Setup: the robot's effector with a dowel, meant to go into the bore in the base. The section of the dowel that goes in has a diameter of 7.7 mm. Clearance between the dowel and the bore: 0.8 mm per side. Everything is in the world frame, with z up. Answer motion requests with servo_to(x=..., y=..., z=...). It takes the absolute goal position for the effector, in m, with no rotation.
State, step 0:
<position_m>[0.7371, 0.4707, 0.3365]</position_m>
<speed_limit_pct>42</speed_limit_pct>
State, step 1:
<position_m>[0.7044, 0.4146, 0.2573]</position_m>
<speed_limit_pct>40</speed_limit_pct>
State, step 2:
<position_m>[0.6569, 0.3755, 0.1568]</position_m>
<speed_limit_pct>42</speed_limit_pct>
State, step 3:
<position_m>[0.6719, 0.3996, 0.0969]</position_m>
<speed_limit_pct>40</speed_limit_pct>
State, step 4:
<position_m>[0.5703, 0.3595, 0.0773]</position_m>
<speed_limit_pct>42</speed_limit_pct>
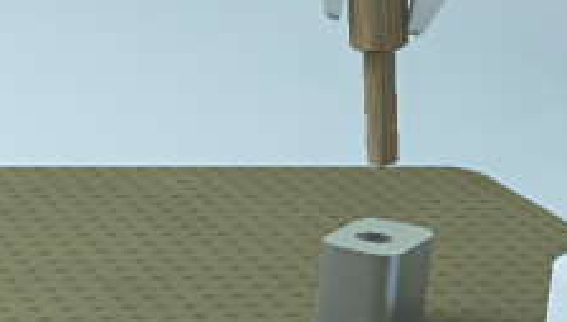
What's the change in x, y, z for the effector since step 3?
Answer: [-0.1016, -0.0401, -0.0196]

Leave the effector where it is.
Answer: servo_to(x=0.5703, y=0.3595, z=0.0773)
